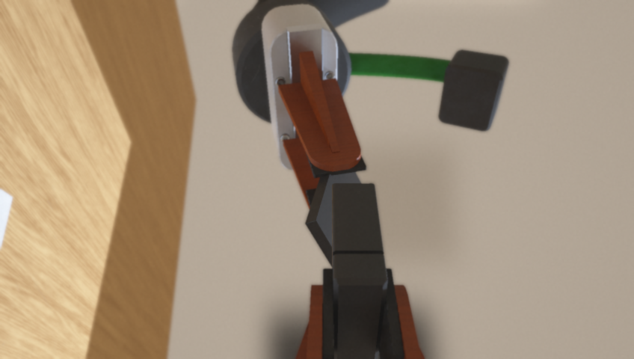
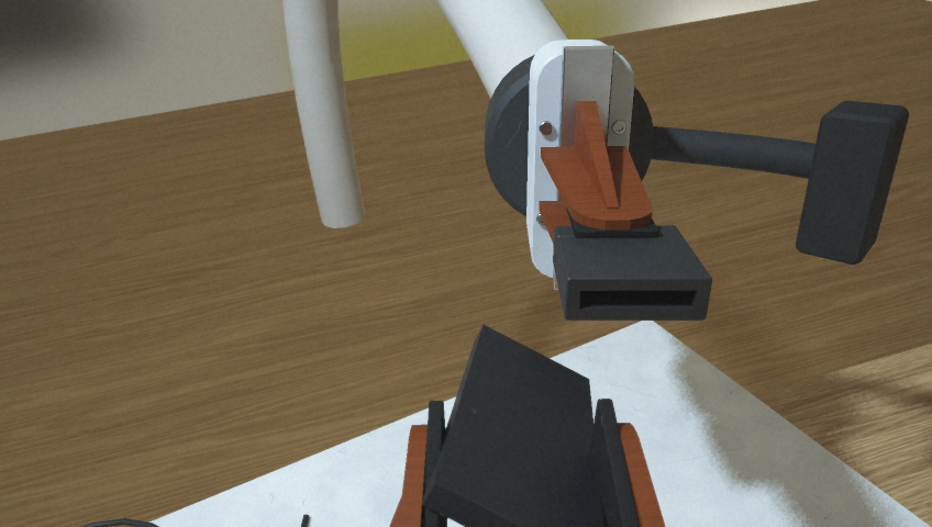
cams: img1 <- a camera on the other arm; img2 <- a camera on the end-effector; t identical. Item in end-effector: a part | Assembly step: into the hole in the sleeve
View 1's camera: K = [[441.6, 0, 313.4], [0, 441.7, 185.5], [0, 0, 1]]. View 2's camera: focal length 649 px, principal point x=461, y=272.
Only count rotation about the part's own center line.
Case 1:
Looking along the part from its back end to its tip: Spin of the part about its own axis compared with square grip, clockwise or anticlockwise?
Clockwise

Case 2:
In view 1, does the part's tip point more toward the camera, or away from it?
Toward
